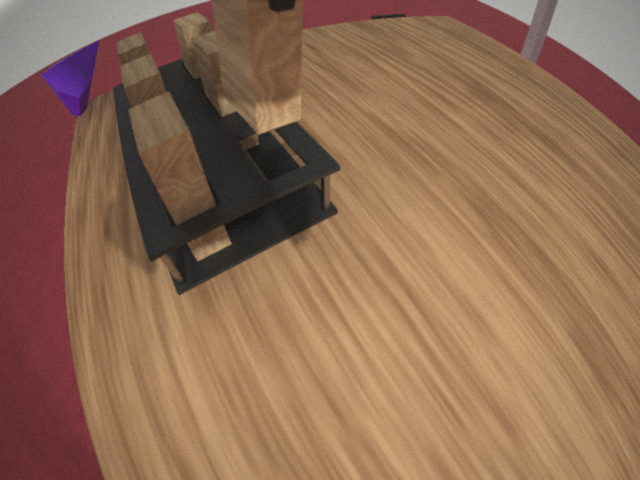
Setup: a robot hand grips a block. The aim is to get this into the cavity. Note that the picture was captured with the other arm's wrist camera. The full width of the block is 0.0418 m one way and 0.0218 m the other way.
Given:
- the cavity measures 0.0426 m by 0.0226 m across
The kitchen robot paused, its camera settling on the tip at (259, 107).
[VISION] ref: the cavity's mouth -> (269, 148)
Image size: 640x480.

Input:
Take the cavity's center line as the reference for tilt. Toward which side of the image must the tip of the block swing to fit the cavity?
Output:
Right
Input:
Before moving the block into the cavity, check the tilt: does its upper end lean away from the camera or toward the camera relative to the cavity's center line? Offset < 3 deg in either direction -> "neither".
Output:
neither
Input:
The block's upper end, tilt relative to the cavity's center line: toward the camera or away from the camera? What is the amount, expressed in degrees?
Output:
0 deg
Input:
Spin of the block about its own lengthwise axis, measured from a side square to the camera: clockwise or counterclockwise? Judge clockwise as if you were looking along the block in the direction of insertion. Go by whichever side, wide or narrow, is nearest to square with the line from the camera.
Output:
counterclockwise
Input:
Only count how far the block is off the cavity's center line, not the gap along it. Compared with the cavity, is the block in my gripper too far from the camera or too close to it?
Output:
It's too close to the camera.
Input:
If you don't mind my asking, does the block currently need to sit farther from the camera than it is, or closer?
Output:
farther
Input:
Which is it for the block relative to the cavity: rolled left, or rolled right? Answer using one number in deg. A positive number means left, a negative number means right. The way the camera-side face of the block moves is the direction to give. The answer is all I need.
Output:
-2
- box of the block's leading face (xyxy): [224, 85, 300, 134]
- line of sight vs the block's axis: 59 deg
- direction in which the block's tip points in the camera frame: [-0.06, 0.57, 0.82]
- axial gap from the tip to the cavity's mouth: 28.6 mm
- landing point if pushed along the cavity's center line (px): (266, 150)
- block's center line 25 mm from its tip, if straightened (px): (253, 61)
